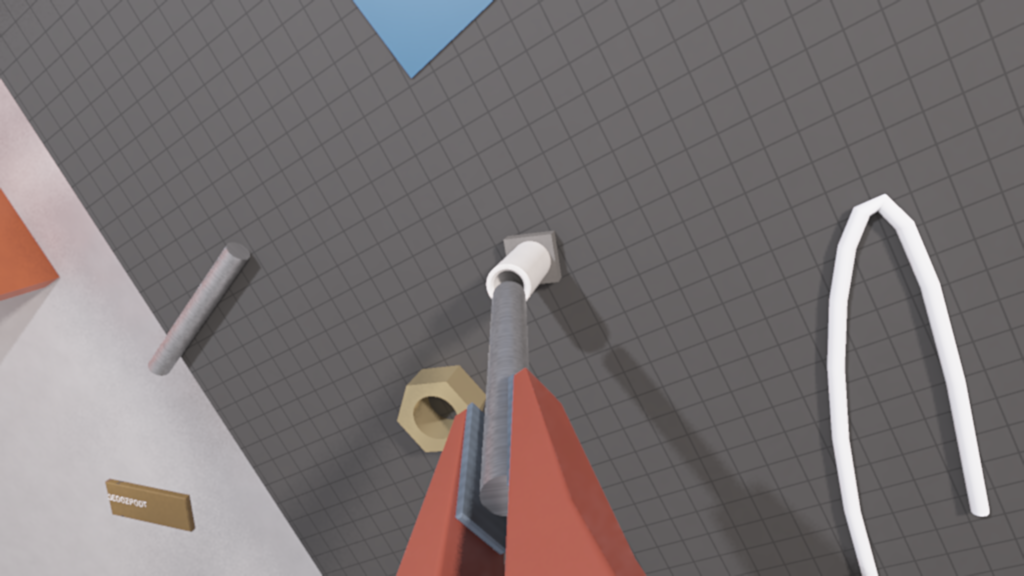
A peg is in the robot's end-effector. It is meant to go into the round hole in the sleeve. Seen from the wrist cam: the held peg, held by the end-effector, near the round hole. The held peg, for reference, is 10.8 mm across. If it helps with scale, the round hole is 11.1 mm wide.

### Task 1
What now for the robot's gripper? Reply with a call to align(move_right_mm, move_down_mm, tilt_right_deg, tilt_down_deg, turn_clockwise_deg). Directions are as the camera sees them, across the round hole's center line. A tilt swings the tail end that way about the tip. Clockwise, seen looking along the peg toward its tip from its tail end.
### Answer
align(-3.3, 0.4, -14, -9, 0)
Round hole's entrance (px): (508, 286)
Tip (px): (509, 296)
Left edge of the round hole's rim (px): (492, 285)
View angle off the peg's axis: 27°
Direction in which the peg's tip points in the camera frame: [0.00, -0.44, 0.90]
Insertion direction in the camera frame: [0.25, -0.30, 0.92]
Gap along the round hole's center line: 11.3 mm
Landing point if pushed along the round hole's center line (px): (517, 286)
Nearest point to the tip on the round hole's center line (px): (499, 296)
